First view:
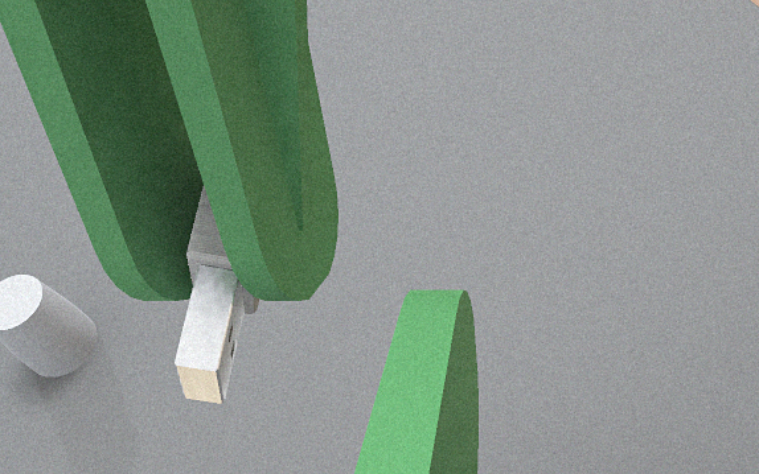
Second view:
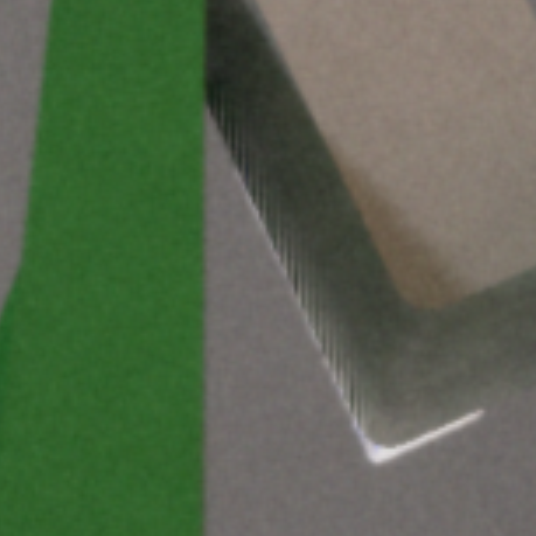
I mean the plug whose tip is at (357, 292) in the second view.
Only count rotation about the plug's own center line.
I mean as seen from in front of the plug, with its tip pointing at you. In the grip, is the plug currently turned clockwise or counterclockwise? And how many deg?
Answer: clockwise, 24 degrees
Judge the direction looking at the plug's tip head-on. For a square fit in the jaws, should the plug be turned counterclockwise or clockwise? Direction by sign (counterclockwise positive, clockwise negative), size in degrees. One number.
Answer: 24
